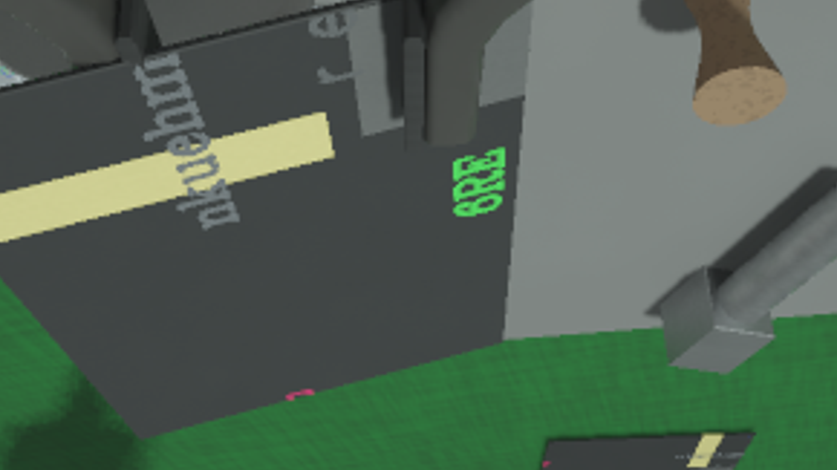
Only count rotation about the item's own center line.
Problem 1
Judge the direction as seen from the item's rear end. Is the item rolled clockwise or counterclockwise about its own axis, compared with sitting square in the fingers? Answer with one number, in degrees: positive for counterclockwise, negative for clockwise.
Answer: +15

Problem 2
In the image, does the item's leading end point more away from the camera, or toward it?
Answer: Away
